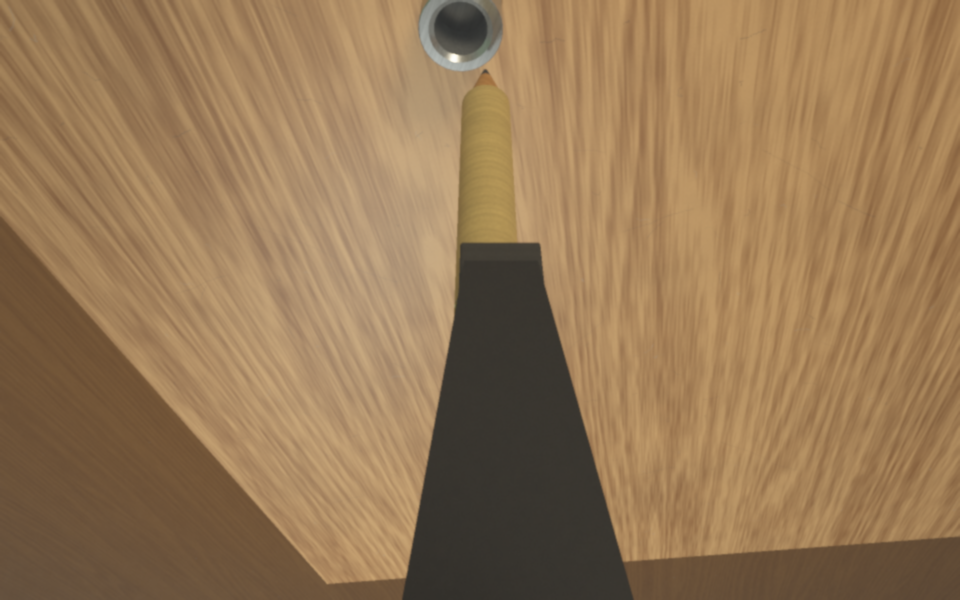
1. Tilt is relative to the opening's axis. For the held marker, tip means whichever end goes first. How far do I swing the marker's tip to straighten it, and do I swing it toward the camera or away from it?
2°, away from the camera
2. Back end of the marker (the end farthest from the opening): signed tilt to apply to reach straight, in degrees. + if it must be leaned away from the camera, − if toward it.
-2°
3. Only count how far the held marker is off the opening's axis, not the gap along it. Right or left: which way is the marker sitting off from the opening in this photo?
right
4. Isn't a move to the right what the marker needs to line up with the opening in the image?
No
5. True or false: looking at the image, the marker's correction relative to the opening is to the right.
False
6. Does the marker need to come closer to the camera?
Yes.
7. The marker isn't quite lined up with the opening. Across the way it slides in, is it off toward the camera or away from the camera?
away
